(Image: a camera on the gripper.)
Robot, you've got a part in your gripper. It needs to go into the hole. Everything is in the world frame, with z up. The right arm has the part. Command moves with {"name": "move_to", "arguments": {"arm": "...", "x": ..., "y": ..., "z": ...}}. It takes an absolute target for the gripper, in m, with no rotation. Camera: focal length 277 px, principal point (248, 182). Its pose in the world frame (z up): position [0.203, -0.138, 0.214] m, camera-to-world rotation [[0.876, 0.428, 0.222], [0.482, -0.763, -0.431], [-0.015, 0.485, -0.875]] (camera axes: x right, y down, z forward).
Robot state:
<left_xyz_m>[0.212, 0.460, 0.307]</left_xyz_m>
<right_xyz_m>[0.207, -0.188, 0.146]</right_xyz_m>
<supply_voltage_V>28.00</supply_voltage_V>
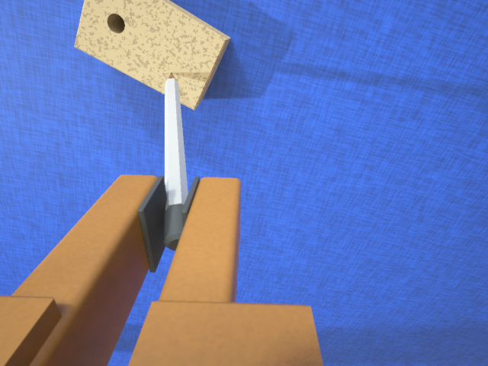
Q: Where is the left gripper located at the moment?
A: [0.212, 0.460, 0.307]
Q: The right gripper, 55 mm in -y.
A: {"name": "move_to", "arguments": {"arm": "right", "x": 0.207, "y": -0.243, "z": 0.146}}
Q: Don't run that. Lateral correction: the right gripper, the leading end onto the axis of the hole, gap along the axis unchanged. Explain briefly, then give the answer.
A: Now at [0.207, -0.188, 0.146]
Move by [-0.034, 0.009, 0.000]
x: 0.207 - 0.034 = 0.173
y: -0.188 + 0.009 = -0.179
z: 0.146 + 0.000 = 0.146
=> {"name": "move_to", "arguments": {"arm": "right", "x": 0.173, "y": -0.179, "z": 0.146}}
